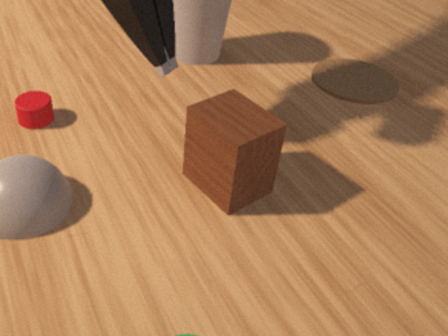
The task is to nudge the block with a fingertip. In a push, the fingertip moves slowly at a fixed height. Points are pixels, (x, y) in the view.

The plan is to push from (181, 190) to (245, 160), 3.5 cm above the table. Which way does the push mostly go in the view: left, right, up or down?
right

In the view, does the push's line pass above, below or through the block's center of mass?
Below it

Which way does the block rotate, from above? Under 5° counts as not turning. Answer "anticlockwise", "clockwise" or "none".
anticlockwise
